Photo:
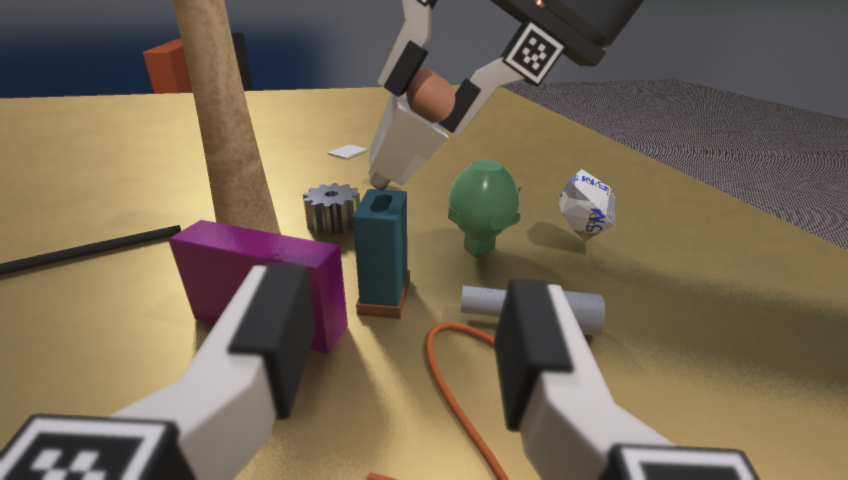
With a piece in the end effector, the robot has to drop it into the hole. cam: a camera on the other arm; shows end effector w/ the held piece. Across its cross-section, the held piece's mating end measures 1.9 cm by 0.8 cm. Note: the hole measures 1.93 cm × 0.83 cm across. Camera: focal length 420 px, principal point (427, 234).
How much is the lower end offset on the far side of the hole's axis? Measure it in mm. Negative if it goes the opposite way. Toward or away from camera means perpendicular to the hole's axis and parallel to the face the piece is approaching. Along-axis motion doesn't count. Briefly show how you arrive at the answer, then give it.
Lower end at (376, 181), hole at (381, 203)
Gap along the axis ≈ 10.7 mm
Pushed straight in, it lands at (377, 202)
Its miss has a component of 0.3 px farther from the camera
Scale that way ≈ 0.93 px/mm
Offset = 0.3 / 0.93 = 0.3 mm
Answer: 0.3
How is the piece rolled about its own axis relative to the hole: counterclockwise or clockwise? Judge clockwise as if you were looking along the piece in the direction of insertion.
Counterclockwise
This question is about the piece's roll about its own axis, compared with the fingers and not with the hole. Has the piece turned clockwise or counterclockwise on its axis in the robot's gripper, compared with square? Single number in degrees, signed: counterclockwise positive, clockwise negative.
14
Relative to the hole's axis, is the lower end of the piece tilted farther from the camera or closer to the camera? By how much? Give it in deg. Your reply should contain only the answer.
Closer, 1 deg
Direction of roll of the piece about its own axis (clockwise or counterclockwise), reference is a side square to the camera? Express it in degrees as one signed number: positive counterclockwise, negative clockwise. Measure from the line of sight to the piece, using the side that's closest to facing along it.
13
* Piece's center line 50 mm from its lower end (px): (436, 82)
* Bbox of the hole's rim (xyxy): [369, 194, 392, 212]
